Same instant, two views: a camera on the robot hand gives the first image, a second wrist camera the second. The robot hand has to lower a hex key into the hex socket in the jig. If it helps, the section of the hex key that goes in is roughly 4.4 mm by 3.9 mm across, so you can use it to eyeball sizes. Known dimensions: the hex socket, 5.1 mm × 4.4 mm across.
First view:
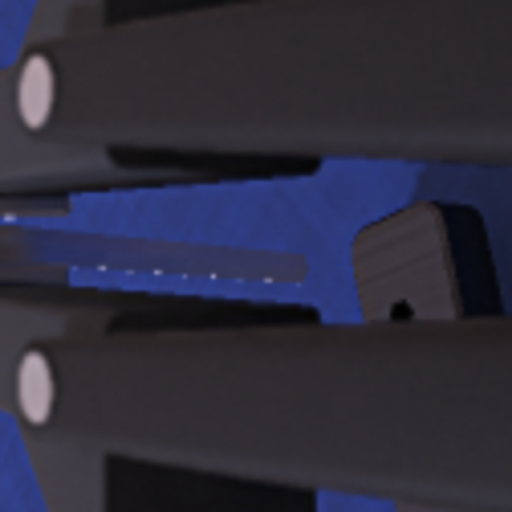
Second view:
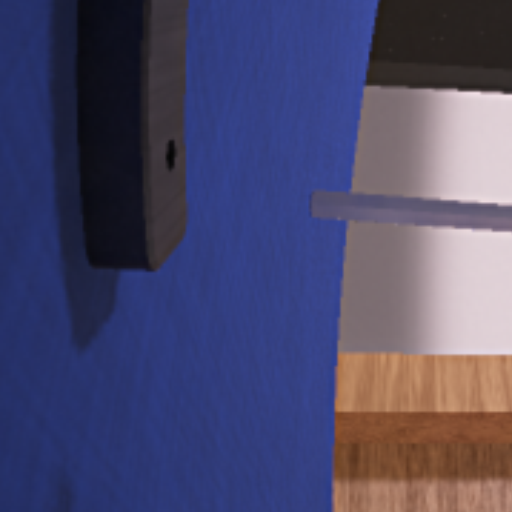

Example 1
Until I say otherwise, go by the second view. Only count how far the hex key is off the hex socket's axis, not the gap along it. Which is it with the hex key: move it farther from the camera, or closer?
Move it farther from the camera, 1.4 mm.

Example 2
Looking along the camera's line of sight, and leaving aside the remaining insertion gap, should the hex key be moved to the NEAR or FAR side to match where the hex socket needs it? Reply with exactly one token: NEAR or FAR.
FAR

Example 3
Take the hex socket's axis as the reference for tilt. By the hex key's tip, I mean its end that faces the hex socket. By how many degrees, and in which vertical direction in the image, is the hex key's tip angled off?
2° up

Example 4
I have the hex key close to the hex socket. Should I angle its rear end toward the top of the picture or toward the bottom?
Top

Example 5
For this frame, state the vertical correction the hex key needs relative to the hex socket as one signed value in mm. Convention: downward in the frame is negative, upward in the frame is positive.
+6.3 mm

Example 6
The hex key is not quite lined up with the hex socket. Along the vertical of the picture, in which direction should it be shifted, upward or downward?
Upward

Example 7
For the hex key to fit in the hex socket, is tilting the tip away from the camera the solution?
No
